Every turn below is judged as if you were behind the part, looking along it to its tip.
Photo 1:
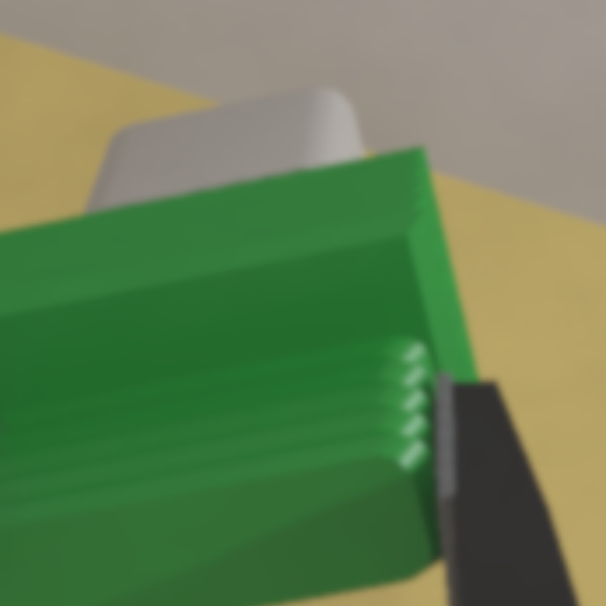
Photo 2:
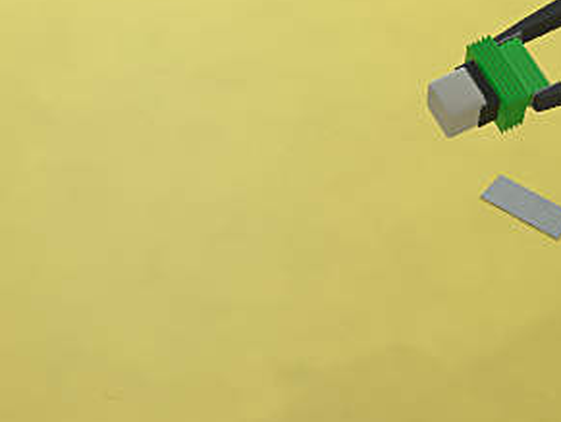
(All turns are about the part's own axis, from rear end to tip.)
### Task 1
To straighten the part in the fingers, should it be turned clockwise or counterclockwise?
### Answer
clockwise
